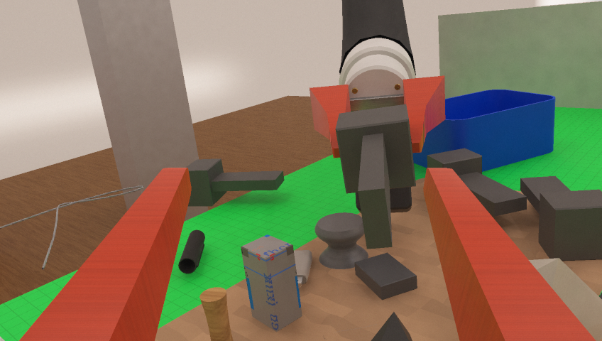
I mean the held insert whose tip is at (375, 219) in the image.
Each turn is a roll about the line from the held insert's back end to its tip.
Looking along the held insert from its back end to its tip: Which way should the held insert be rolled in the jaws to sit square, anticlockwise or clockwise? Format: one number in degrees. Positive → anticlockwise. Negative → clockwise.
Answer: +3

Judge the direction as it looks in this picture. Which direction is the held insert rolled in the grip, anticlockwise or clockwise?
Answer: Anticlockwise
